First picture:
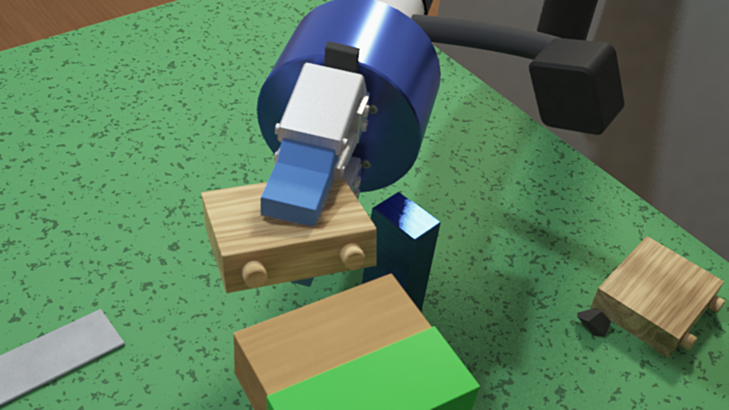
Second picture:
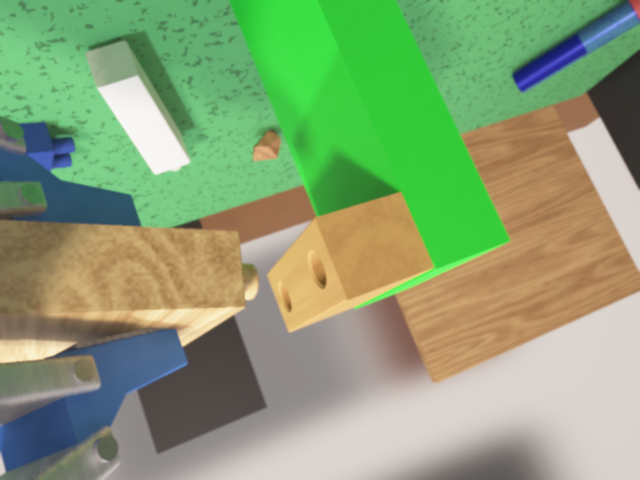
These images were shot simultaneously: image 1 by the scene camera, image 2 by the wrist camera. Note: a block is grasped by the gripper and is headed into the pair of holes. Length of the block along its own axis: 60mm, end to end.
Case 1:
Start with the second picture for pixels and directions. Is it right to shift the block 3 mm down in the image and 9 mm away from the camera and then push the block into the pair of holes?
No. Swing the block's tail end 17° down in the image and 10° away from the camera, pivoting on its leading end. Then make that move, and guide it straight in.
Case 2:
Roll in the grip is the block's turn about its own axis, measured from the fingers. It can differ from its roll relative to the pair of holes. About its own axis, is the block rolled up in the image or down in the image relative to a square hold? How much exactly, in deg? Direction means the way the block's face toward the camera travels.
down, 1°
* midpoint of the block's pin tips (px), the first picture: (306, 270)
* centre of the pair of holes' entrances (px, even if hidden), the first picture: (313, 322)
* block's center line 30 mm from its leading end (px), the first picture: (288, 232)
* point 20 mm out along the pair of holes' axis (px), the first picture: (289, 284)
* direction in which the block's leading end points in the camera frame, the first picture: [0.31, 0.47, -0.83]
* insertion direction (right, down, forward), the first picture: [0.50, 0.64, -0.59]
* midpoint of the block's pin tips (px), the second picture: (226, 300)
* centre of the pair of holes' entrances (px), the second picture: (298, 284)
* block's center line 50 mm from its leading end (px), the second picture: (22, 304)
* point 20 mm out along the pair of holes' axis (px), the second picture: (239, 305)
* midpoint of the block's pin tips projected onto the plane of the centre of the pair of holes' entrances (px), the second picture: (305, 273)
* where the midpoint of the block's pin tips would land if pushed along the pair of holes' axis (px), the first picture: (337, 315)
